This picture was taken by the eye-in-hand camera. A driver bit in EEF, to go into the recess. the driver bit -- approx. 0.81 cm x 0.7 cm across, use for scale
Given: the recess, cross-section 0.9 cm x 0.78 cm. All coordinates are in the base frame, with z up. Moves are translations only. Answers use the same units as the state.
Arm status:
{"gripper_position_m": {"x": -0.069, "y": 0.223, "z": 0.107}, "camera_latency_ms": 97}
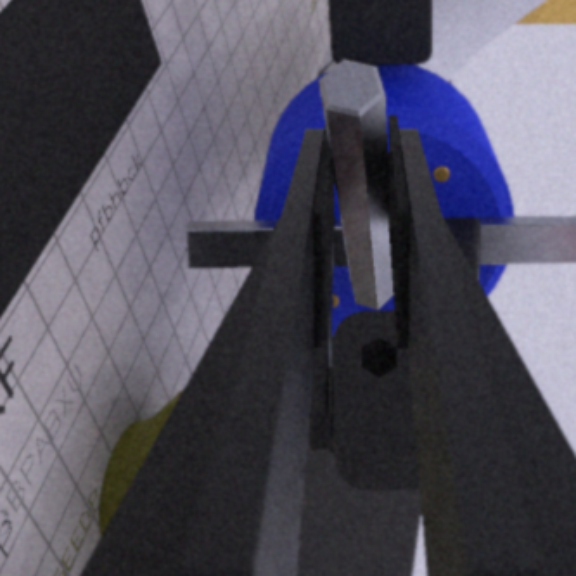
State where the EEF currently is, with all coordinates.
{"x": -0.069, "y": 0.223, "z": 0.107}
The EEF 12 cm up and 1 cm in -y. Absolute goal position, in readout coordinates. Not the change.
{"x": -0.069, "y": 0.213, "z": 0.227}
